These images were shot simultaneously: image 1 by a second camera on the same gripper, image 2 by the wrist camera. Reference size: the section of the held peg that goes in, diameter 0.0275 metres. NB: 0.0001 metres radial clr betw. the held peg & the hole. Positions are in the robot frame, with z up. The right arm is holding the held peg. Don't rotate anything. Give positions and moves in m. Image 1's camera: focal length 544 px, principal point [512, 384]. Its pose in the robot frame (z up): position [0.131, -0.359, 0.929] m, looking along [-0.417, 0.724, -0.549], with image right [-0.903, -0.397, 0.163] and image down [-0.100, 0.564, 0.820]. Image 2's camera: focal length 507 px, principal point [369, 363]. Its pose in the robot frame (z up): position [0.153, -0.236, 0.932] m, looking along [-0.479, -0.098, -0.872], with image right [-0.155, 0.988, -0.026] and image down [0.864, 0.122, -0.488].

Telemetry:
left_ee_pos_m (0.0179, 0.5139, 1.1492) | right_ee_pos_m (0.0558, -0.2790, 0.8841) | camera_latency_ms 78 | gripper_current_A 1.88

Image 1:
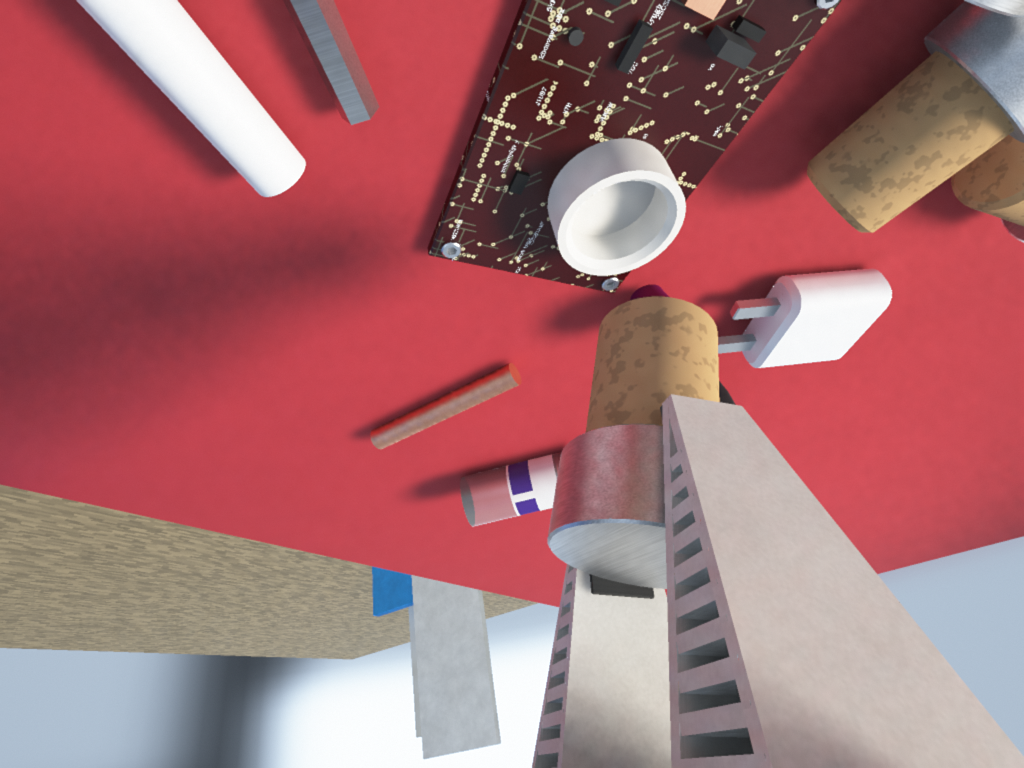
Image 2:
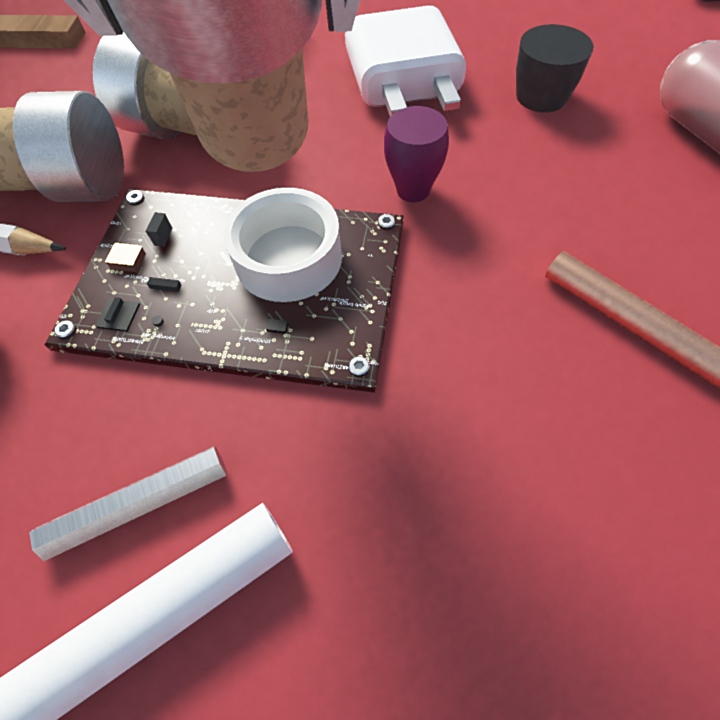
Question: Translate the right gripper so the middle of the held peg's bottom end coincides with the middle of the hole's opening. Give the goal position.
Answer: (0.0539, -0.2793, 0.8465)
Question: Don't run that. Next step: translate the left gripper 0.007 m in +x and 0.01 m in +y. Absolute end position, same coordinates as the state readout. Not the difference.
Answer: (0.0249, 0.5239, 1.1492)
